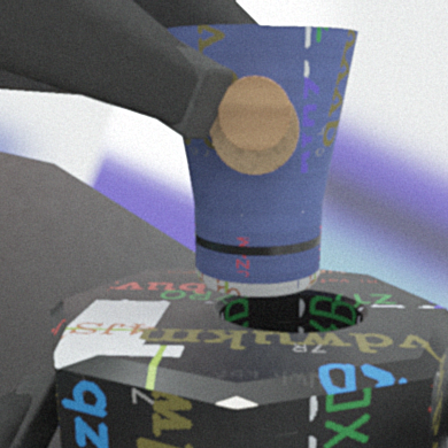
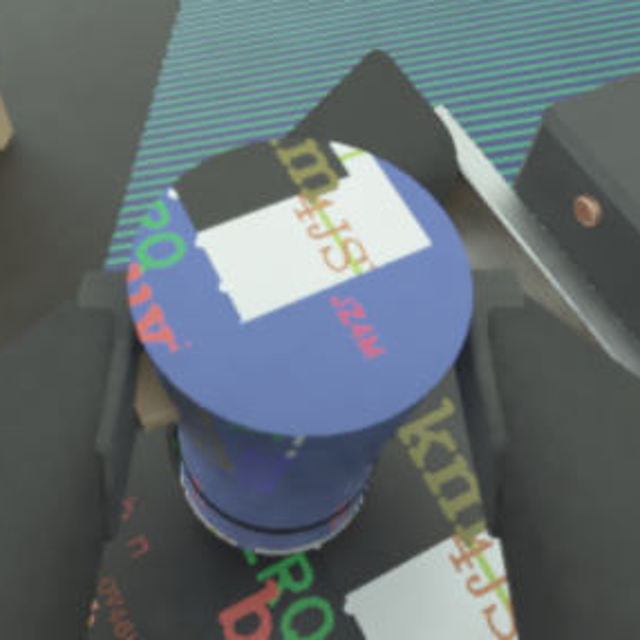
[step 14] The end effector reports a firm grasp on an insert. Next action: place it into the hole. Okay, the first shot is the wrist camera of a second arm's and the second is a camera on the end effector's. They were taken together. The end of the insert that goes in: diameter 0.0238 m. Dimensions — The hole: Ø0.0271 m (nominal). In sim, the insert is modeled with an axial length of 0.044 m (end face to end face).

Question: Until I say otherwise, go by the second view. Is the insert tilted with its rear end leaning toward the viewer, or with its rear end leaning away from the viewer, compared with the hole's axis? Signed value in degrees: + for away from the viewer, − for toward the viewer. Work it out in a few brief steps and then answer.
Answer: Leading end at [275, 461]
30 mm back along its center line: [292, 342]
If it were straight, that would be at [269, 352]
The difference has a component of 9.0 px away from the viewer
At about 8.7 px/mm, that's 9.0 / 8.7 = 1.0 mm
Its rear end leans asin(1.0 / 30) = 2° that way, so its leading end points toward the viewer
So: 2
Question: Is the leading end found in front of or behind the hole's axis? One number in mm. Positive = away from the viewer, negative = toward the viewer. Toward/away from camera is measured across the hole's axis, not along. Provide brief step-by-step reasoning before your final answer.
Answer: The second view: leading end at [275, 461], hole at [275, 423]
The first view: leading end at [257, 275], hole at [290, 308]
Let g be the gap along the axis, d the offset away from the second view's camera, and s the offset to the right in the second view
s ≈ -0.3 mm
In the second view it looks -4.5 mm out along the axis: 0.39 g + 0.92 d = -4.5
In the first view it looks 6.0 mm out along the axis: 0.96 g - 0.11 d - 0.27 s = 6.0
Solving: g = 5.3 mm, d = -7.2 mm
So: -7.2
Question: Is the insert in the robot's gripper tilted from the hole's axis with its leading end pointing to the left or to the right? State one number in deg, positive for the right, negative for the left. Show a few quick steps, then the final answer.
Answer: Leading end at [275, 461]
30 mm back along its center line: [292, 342]
If it were straight, that would be at [269, 352]
The difference has a component of 22.7 px to the right
At about 9.5 px/mm, that's 22.7 / 9.5 = 2.4 mm
Its rear end leans asin(2.4 / 30) = 5° that way, so its leading end points to the left
So: -5
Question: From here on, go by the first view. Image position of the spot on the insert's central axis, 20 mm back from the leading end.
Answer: [258, 172]
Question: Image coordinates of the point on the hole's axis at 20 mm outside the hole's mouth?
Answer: [293, 202]
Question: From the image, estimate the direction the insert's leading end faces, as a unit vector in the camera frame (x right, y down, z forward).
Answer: [0.00, 0.95, 0.31]
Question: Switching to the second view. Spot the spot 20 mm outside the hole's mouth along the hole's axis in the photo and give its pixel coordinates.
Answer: [272, 355]
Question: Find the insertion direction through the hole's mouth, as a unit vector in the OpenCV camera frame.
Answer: [-0.01, 0.63, 0.78]
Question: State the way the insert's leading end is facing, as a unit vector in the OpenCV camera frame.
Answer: [-0.09, 0.66, 0.75]
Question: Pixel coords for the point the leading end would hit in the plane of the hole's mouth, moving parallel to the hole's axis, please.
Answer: [276, 477]
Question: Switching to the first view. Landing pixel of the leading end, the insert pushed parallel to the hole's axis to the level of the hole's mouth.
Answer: [257, 302]
